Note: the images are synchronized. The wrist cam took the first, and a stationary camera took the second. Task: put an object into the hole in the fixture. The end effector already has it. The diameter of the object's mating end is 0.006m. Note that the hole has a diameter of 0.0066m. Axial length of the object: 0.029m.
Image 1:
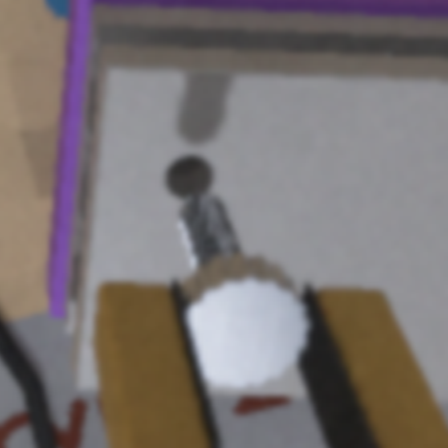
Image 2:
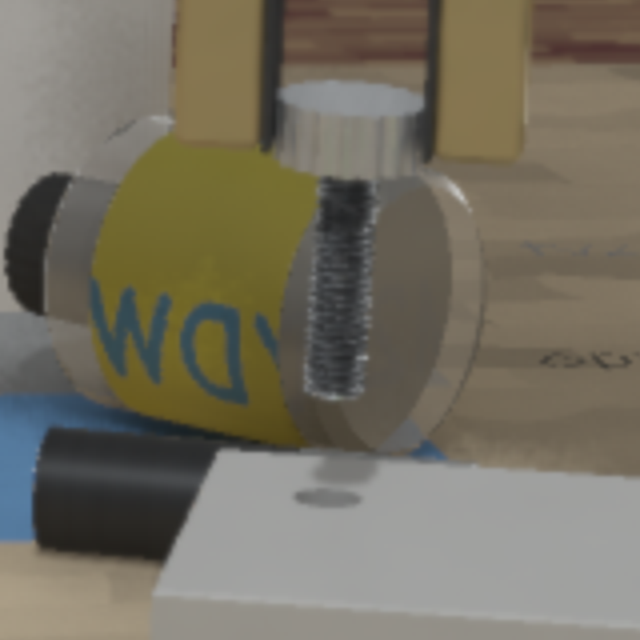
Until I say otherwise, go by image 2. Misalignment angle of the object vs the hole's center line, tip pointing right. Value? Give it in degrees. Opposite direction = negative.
-1

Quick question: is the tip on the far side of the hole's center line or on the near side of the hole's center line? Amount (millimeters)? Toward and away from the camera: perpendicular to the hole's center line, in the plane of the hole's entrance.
0.2 mm to the far side

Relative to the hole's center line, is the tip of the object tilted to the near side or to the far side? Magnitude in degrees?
2° to the far side
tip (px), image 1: x=201, y=212
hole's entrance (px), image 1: x=189, y=177
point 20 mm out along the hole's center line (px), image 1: x=212, y=248
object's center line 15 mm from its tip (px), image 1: x=222, y=272
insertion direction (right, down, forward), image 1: [0.00, -0.49, 0.87]
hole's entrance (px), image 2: x=328, y=498
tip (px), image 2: x=333, y=391
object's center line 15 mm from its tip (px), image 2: x=344, y=239
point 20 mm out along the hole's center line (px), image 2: x=336, y=295
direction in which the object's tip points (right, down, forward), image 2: [-0.06, 0.95, 0.31]
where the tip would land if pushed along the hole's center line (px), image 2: x=329, y=497
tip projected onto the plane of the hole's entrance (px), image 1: x=190, y=176

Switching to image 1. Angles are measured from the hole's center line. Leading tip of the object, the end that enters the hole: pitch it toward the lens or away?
Away

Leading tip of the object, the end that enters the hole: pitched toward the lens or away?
Toward the lens
